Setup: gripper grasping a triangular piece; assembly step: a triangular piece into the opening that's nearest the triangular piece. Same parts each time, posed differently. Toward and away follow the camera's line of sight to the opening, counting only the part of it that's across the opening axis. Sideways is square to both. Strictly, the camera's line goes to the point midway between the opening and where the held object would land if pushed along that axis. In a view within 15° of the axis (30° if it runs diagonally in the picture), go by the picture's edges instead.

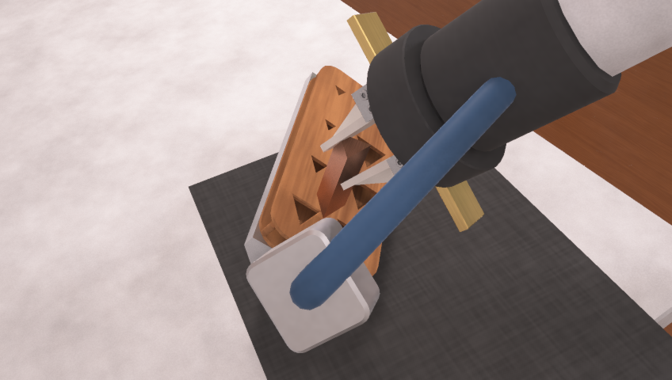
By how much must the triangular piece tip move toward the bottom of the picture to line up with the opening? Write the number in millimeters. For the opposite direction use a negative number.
-8
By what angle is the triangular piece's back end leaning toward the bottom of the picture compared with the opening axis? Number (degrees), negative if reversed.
-18
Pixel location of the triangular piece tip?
(328, 205)
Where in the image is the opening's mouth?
(305, 210)
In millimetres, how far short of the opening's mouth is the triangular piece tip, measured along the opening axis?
16 mm

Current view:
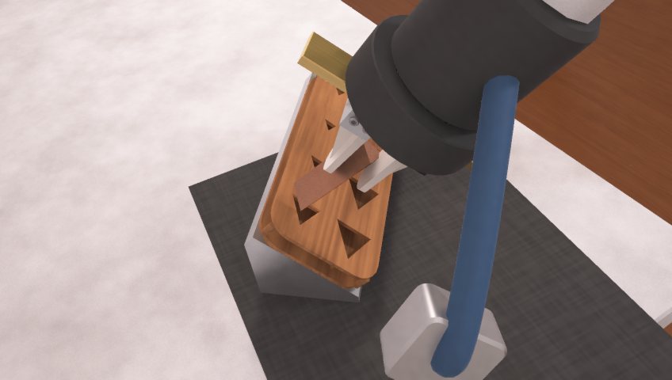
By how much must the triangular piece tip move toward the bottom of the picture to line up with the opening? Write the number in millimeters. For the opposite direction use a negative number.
6
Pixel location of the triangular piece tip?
(303, 198)
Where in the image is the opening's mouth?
(305, 210)
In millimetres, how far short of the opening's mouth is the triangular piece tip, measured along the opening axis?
16 mm

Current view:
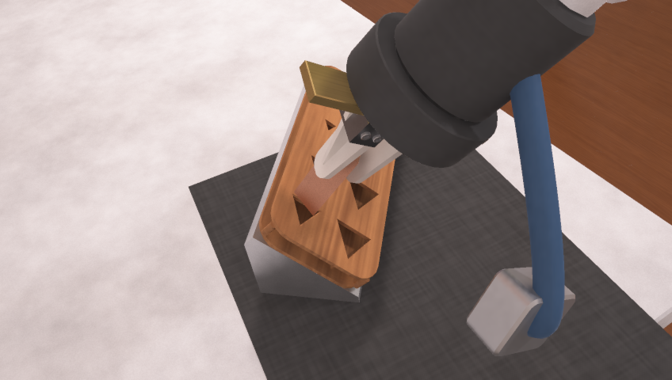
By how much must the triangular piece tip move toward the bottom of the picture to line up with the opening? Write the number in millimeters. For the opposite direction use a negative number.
3
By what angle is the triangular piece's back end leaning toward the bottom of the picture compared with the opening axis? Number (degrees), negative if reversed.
-7
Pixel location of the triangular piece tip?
(309, 200)
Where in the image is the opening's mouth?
(305, 210)
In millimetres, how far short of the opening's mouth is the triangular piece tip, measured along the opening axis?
13 mm

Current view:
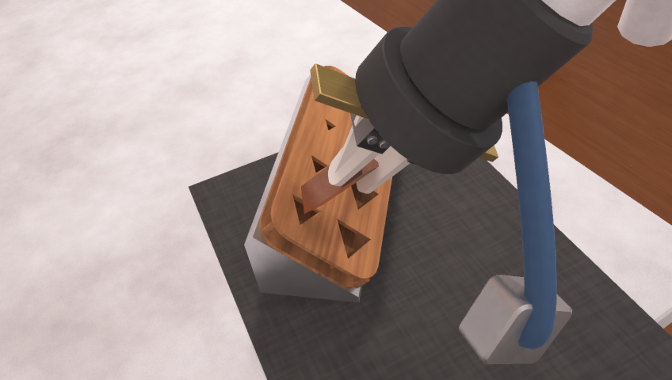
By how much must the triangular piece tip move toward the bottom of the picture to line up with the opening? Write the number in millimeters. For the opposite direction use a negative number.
2
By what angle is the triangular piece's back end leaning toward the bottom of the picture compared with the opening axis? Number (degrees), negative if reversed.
4
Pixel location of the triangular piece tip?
(309, 201)
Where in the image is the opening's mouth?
(305, 210)
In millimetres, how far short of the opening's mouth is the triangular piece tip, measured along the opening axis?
7 mm
